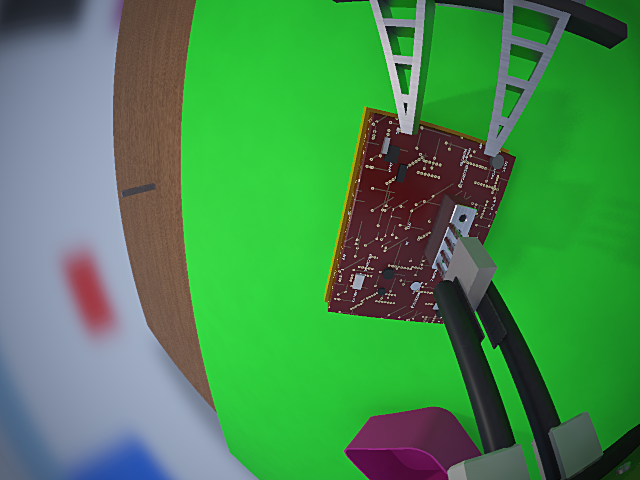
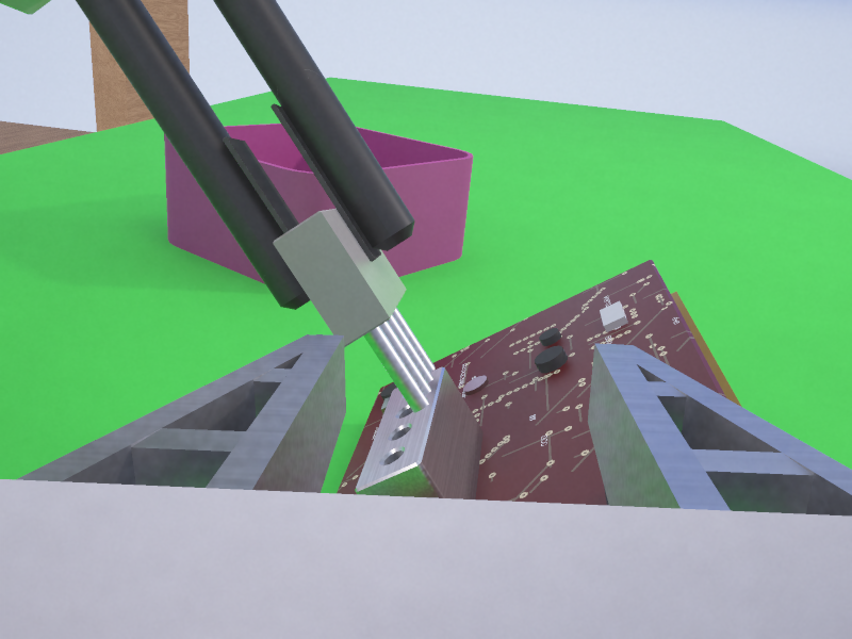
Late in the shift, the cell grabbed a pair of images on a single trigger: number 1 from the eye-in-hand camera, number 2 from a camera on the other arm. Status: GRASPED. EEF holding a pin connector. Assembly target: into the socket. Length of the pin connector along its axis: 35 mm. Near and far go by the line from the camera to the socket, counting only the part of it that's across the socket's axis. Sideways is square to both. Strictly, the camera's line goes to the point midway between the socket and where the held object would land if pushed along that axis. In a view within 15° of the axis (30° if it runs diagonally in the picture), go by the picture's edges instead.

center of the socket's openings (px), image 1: (454, 240)
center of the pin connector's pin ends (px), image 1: (444, 245)
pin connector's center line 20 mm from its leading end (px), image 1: (460, 273)
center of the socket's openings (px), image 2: (403, 420)
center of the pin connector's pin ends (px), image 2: (425, 387)
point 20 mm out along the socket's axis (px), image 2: (345, 329)
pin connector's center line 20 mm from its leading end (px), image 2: (365, 294)
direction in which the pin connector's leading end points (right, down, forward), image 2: [0.54, 0.84, 0.12]
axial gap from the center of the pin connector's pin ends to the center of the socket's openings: 0.31 cm
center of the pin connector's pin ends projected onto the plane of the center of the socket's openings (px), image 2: (434, 401)
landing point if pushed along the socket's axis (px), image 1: (442, 242)
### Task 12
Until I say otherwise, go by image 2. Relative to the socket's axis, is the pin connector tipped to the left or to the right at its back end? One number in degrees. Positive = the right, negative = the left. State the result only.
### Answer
-1
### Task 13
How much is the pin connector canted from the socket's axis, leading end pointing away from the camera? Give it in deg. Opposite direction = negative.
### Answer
-8
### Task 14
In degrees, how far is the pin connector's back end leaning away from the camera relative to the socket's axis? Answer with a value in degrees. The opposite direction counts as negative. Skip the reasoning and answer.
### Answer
8
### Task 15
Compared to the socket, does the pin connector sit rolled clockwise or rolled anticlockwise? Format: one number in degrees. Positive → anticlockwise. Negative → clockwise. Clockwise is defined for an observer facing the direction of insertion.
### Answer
9
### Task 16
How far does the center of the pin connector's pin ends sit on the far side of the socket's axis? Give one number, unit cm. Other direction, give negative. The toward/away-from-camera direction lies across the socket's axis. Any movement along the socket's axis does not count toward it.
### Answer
0.00
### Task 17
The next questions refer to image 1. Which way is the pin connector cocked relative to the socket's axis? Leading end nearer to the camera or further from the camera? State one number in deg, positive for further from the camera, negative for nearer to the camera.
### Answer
-7
